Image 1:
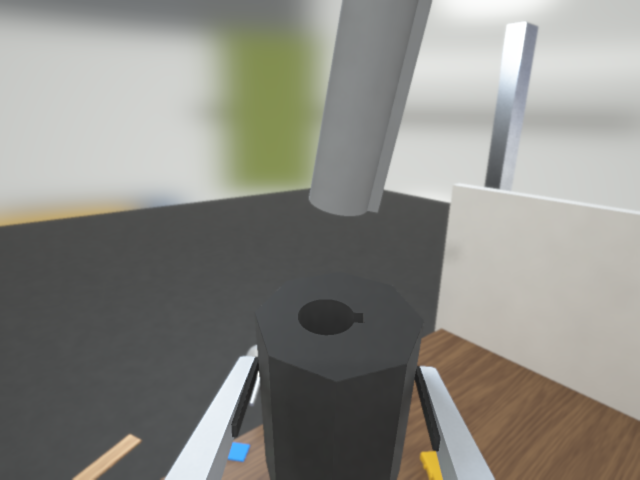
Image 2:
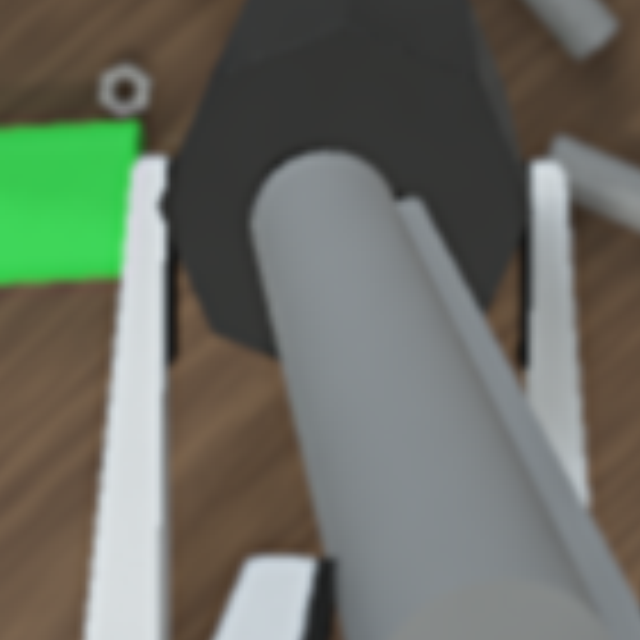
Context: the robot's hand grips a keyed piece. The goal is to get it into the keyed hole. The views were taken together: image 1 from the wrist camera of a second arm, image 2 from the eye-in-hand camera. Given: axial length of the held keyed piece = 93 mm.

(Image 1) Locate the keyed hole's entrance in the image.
[326, 316]
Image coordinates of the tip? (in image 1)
[338, 202]
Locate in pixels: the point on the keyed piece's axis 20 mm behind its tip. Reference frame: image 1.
[353, 127]
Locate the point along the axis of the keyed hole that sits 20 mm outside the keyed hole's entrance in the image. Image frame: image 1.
[327, 254]
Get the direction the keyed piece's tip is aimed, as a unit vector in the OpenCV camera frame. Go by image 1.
[-0.16, 0.87, 0.46]
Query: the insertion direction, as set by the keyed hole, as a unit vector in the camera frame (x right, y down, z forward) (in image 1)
[-0.01, 0.89, 0.45]
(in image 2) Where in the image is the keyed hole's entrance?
[317, 210]
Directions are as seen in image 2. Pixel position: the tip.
[324, 221]
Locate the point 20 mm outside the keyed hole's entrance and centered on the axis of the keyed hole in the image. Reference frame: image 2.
[309, 262]
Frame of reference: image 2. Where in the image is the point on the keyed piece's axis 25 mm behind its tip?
[353, 302]
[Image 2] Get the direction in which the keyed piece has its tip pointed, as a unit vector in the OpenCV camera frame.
[-0.15, -0.18, 0.97]
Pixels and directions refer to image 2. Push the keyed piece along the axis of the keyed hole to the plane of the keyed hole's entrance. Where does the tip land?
[335, 146]
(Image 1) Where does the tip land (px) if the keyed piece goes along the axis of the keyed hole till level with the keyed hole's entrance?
[334, 298]
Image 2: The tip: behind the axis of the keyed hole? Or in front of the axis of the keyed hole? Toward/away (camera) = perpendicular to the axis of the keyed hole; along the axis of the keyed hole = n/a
in front
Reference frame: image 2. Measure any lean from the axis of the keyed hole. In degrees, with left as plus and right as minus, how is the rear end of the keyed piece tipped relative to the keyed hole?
-9°
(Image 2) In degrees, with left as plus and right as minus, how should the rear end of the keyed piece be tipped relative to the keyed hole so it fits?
+9°
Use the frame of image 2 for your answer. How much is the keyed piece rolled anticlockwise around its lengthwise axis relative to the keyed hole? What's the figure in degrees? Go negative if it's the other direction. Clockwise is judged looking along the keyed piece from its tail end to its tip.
+1
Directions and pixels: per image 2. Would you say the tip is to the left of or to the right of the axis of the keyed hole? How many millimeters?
1.0 mm right
